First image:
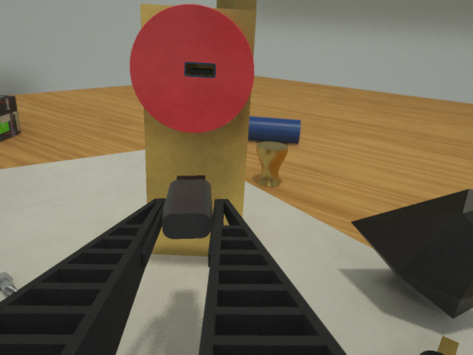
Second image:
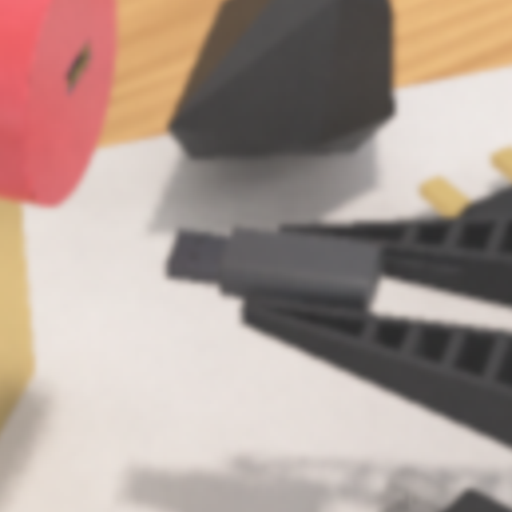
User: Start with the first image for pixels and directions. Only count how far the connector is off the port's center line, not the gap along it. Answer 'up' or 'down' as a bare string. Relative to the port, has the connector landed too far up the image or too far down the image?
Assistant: down
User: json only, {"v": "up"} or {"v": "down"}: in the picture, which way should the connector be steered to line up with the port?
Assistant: {"v": "up"}
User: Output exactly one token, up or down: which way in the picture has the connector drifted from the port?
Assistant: down
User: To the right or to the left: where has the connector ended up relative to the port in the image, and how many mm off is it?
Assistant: To the left, 4 mm
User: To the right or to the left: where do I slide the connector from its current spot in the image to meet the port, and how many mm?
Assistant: To the right, 4 mm
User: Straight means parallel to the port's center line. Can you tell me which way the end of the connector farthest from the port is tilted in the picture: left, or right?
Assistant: Right
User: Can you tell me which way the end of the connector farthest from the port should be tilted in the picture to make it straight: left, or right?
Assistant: Left
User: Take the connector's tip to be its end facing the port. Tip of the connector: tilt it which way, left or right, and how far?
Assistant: 4° to the right
